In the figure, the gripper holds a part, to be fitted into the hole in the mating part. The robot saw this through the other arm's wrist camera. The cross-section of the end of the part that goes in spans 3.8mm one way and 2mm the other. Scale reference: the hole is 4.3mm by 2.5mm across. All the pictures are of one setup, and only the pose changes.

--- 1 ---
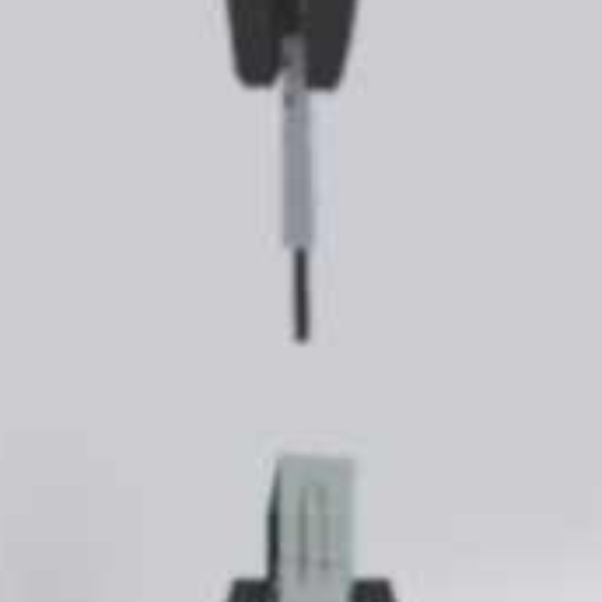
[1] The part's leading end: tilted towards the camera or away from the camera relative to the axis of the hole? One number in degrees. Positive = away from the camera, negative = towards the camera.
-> 0
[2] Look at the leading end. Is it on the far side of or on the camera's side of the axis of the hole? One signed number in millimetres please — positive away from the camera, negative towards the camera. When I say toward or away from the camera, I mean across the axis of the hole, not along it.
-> 2.4
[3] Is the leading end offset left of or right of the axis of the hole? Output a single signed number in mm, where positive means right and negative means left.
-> -1.1
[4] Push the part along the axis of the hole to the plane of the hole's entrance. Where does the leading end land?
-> [302, 471]

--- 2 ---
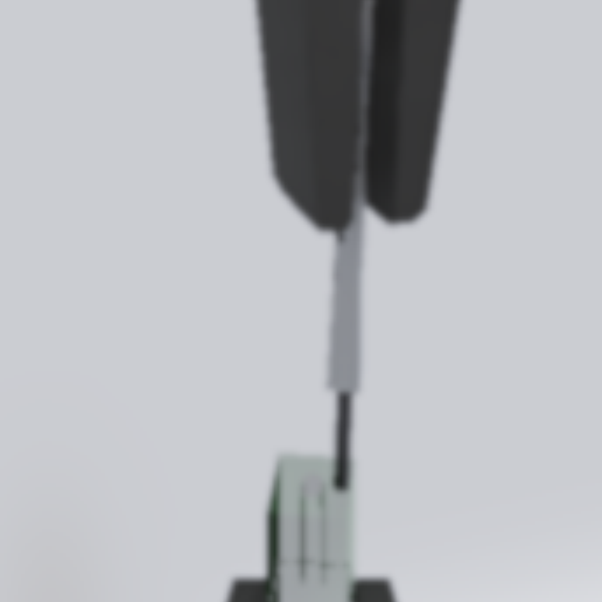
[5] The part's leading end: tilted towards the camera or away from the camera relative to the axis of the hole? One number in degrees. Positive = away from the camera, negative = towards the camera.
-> -4
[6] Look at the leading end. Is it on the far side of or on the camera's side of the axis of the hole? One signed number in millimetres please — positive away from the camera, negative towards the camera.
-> -0.7
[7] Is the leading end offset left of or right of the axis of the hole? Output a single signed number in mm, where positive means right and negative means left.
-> 3.5
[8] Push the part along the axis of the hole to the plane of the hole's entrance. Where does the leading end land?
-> [342, 488]

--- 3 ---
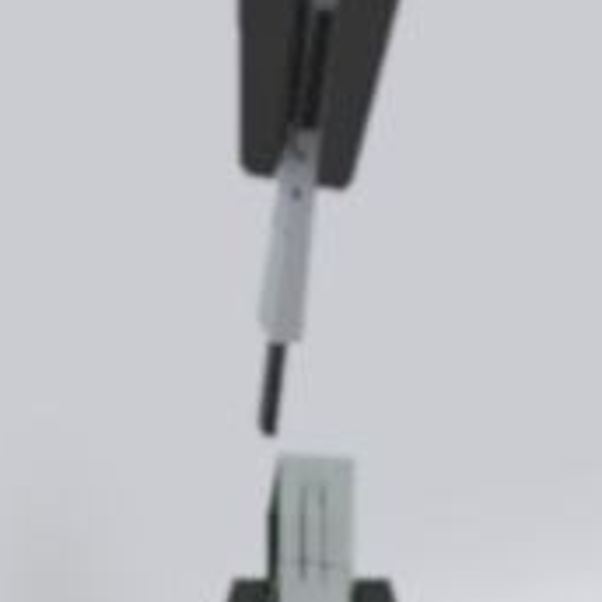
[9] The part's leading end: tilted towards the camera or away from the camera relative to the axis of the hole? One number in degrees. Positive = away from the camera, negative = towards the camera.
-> -2
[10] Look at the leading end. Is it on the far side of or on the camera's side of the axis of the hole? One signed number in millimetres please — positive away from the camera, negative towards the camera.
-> 2.4
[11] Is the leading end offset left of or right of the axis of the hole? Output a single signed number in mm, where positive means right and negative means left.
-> -5.4
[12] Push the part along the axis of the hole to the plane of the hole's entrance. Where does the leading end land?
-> [266, 471]

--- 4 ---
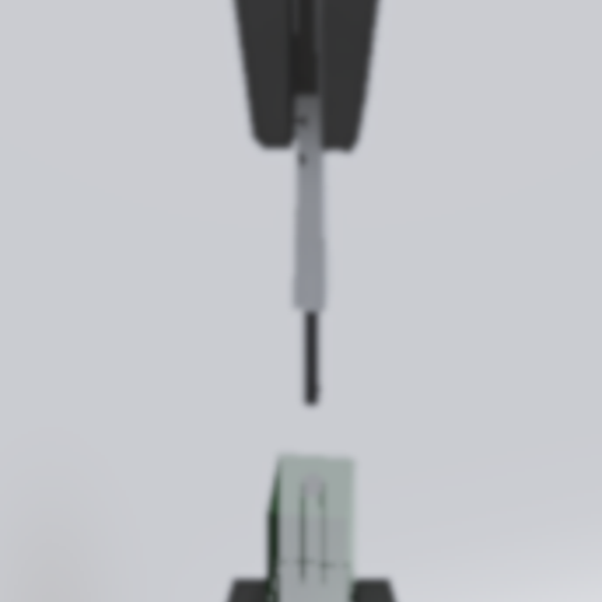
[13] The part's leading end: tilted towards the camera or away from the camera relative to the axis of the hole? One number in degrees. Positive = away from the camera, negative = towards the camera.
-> 0
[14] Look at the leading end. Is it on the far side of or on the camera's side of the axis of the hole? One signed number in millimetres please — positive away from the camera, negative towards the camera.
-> 0.0
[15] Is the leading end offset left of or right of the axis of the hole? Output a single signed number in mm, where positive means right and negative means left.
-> 0.0
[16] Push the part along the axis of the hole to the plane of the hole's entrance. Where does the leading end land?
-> [312, 484]

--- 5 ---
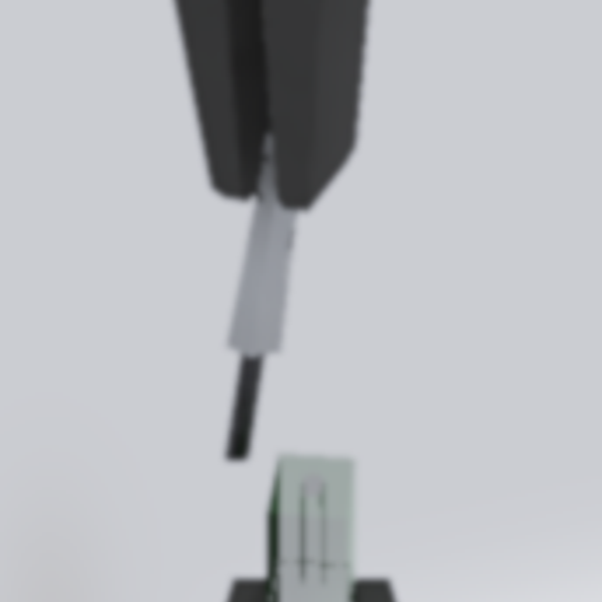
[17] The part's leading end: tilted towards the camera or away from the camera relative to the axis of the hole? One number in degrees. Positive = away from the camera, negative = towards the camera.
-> -16
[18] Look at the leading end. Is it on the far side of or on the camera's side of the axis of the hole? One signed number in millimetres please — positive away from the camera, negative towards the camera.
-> 1.5
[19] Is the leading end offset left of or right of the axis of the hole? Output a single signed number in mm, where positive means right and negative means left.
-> -9.0
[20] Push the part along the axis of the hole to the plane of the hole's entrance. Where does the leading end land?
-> [236, 477]

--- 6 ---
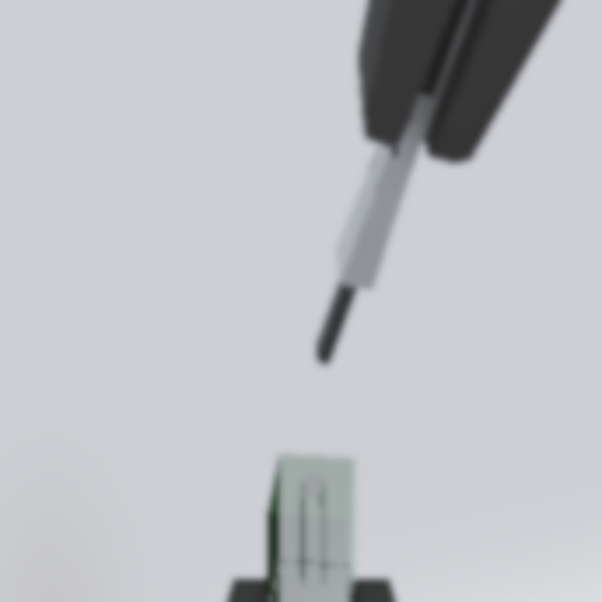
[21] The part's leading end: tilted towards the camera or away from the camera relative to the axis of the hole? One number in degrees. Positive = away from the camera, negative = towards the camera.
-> 12
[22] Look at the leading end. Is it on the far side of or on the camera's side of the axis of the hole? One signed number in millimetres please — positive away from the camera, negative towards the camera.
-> -1.2
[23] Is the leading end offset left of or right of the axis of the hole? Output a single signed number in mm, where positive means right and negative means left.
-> 1.3
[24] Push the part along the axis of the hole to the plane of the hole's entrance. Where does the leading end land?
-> [323, 491]

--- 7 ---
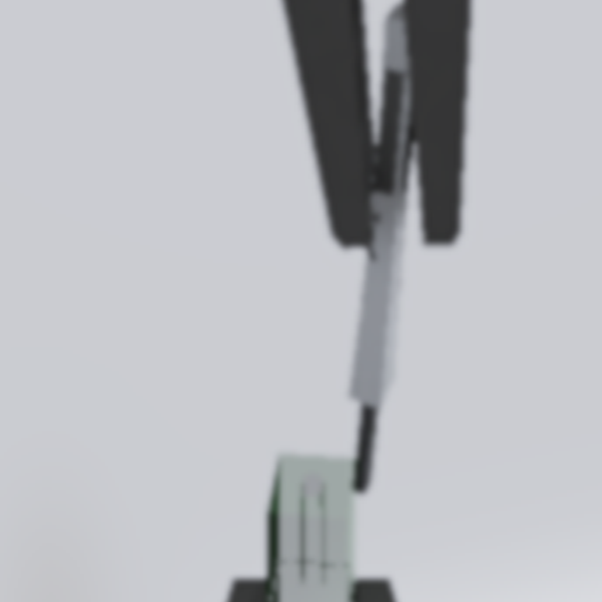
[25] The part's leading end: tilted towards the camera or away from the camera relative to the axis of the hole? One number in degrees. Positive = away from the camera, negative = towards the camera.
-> 4
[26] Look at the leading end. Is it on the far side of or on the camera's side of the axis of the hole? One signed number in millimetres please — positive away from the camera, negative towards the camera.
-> -0.3
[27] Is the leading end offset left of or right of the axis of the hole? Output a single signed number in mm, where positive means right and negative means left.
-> 5.9
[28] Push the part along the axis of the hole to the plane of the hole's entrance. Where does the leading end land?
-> [362, 486]

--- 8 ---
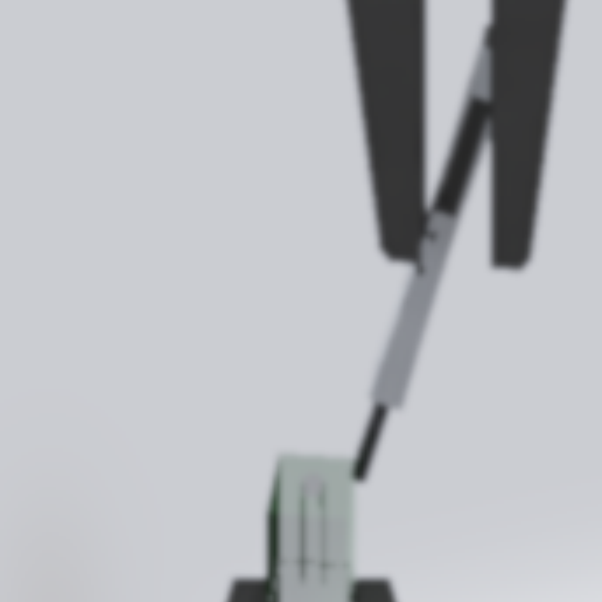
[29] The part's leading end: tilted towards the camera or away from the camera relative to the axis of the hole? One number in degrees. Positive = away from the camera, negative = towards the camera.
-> 11
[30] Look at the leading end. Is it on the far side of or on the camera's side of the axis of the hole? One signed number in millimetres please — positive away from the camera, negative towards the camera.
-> 0.2
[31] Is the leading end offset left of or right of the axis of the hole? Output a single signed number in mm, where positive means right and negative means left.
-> 5.7
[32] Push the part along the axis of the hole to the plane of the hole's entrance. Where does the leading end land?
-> [360, 483]
